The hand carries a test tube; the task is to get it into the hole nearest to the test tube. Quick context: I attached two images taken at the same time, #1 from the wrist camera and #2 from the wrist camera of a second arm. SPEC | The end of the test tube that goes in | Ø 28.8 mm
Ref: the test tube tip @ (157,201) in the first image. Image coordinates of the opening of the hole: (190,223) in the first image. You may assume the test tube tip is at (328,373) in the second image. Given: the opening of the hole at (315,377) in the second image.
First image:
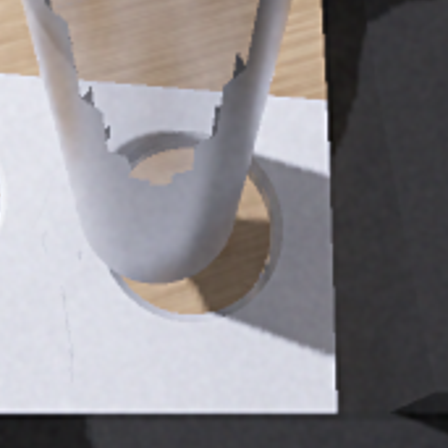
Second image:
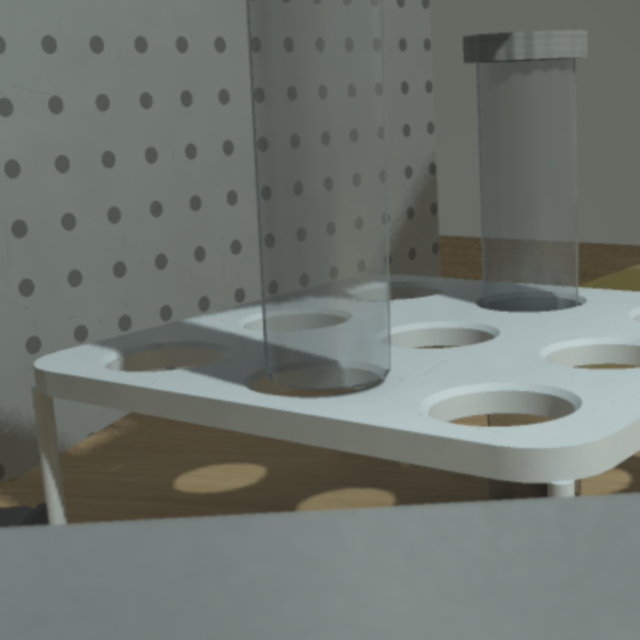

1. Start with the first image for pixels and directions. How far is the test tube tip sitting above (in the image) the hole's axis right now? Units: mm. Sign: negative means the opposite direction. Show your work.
Bottom at (157,201), hole at (190,223)
Gap along the axis ≈ 2.3 mm
Pushed straight in, it lands at (156,204)
Its miss has a component of 18.3 px up in the image
Scale that way ≈ 5.61 px/mm
Offset = 18.3 / 5.61 = 3.3 mm
Answer: 3.3
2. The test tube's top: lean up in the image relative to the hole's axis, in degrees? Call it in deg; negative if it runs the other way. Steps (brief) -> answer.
Bottom at (157,201)
50 mm back along its center line: (157,115)
If it were straight, that would be at (174,124)
The difference has a component of 9.1 px up in the image
At about 6.92 px/mm, that's 9.1 / 6.92 = 1.3 mm
Its top leans asin(1.3 / 50) = 1° that way, so its bottom points down in the image
Answer: 1
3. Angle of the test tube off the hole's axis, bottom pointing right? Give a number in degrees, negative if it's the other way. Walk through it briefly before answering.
Bottom at (157,201)
50 mm back along its center line: (157,115)
If it were straight, that would be at (174,124)
The difference has a component of 17.3 px left
At about 7.02 px/mm, that's 17.3 / 7.02 = 2.5 mm
Its top leans asin(2.5 / 50) = 3° that way, so its bottom points right
Answer: 3
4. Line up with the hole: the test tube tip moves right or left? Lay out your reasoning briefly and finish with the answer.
Bottom at (157,201), hole at (190,223)
Gap along the axis ≈ 2.3 mm
Pushed straight in, it lands at (156,204)
Its miss has a component of 34.0 px left
Scale that way ≈ 5.46 px/mm
Offset = 34.0 / 5.46 = 6.2 mm
Answer: right
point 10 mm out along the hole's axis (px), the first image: (195,211)
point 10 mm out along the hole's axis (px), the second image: (313,335)
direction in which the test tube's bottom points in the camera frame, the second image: [0.01, 0.96, 0.27]
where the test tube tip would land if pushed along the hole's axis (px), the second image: (329,382)
